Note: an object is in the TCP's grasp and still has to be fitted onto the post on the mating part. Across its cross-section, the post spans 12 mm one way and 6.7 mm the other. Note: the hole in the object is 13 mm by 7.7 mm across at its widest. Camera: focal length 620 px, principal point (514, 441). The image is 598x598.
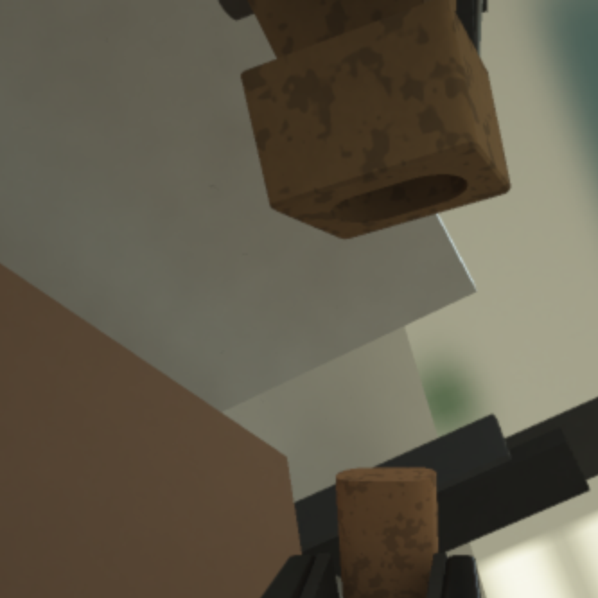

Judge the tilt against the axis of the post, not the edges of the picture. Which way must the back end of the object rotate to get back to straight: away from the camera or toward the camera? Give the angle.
Toward the camera, 10°

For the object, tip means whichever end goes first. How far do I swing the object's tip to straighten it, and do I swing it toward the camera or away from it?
10°, away from the camera

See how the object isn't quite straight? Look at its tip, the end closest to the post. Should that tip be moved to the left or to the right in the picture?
Left

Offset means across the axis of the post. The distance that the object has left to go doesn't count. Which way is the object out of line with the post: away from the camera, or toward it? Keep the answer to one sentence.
It is out of line toward the camera.

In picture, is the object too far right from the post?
Yes
